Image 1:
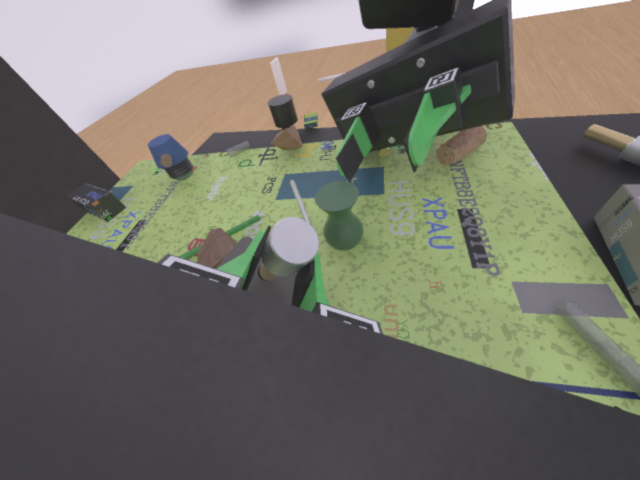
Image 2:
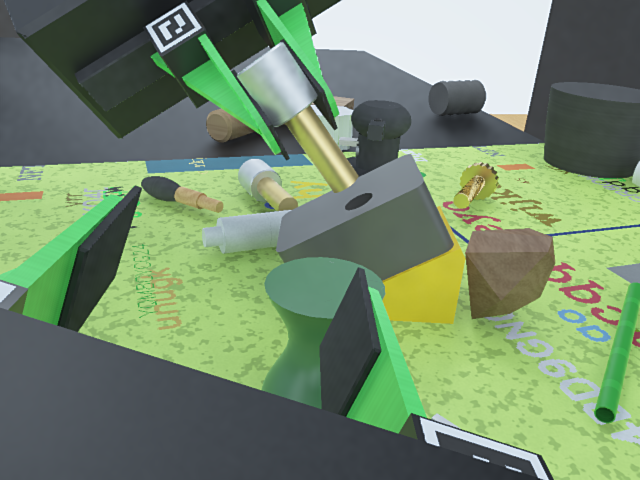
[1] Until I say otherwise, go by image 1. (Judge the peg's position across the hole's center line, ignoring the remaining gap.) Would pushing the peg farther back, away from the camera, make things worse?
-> No
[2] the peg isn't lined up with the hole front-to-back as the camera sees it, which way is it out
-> forward, toward the camera
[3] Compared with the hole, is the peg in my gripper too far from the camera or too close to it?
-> It's too close to the camera.
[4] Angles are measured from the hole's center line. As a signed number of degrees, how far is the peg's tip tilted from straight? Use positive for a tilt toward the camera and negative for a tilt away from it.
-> -3°
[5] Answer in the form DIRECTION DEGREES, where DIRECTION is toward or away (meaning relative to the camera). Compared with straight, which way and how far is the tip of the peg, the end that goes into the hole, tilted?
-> away 3
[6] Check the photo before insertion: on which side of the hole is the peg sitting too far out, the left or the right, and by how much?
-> The right, 0.8 mm
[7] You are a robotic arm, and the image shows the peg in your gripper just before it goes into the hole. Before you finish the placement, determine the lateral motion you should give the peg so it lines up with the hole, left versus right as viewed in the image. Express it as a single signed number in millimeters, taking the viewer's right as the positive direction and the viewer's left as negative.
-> -0.8 mm
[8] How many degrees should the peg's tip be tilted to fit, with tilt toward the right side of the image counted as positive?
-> 6°
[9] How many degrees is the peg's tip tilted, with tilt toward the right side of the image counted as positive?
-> -6°
